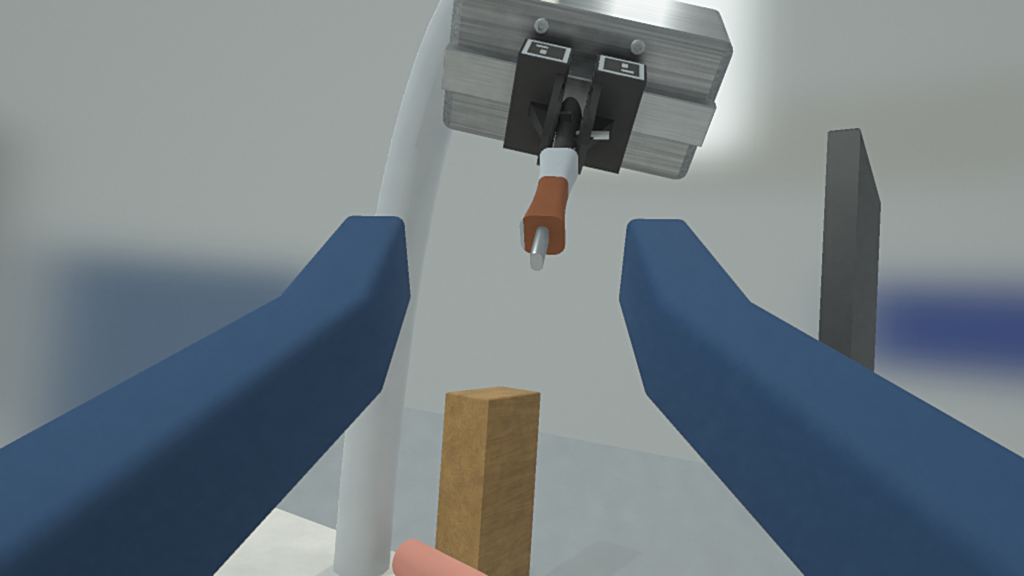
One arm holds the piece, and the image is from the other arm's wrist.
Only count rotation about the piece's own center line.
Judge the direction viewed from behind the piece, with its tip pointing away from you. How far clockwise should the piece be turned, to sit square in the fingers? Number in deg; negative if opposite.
-12
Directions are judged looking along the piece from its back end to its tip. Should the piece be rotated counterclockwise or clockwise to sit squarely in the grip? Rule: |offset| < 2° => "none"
counterclockwise
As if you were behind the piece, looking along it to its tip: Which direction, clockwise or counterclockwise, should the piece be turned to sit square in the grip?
counterclockwise
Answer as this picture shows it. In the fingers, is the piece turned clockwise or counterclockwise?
counterclockwise
